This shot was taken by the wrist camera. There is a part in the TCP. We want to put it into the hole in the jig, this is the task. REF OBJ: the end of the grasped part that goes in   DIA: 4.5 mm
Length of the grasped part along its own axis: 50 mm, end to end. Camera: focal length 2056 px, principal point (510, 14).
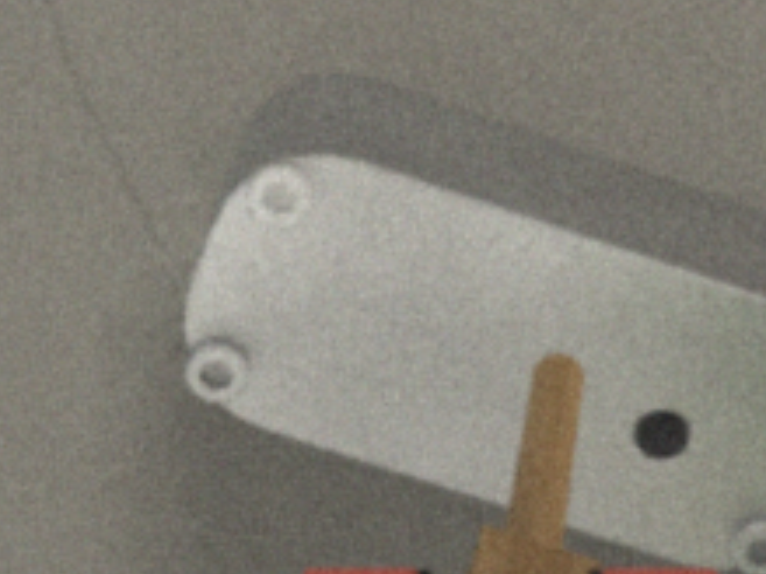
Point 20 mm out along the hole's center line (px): (677, 545)
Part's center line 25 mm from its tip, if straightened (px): (565, 532)
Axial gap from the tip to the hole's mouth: 23.4 mm
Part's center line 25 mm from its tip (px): (534, 530)

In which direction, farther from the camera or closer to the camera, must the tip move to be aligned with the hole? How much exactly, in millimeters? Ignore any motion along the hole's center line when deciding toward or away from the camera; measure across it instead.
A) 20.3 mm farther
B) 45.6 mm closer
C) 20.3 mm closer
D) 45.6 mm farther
A

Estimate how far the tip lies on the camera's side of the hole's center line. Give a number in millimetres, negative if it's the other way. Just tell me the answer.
20.3

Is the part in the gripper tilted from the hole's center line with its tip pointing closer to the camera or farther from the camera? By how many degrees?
Farther, 1°
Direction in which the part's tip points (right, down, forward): [0.09, -0.31, 0.95]
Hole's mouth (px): (662, 436)
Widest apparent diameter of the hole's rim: 57 px
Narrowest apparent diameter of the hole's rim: 50 px
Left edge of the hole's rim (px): (634, 439)
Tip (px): (558, 376)
